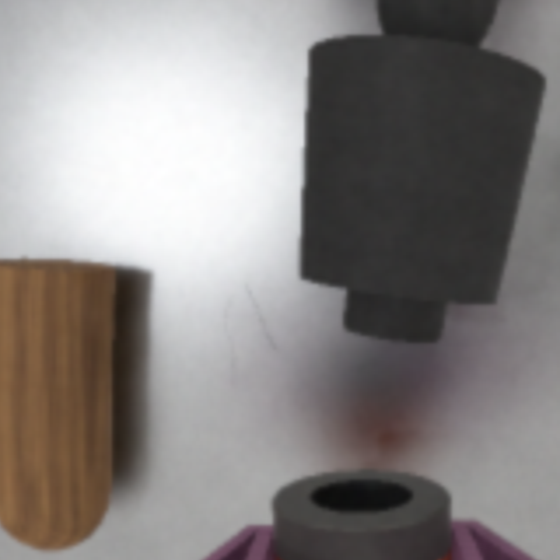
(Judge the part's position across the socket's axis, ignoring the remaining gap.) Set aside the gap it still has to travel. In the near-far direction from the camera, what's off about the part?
It's too far from the camera.

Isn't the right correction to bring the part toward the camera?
Yes

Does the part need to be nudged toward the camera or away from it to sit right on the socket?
Toward it

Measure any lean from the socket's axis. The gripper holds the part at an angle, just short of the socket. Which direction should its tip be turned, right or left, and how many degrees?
Right, 8 degrees

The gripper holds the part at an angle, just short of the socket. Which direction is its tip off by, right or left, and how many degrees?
Left, 8 degrees

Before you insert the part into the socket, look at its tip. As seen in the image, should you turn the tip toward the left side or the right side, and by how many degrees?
The right side, 8 degrees

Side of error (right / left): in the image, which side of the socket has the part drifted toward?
Right

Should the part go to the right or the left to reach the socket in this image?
The left

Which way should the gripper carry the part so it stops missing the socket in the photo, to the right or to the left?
It should carry it to the left.
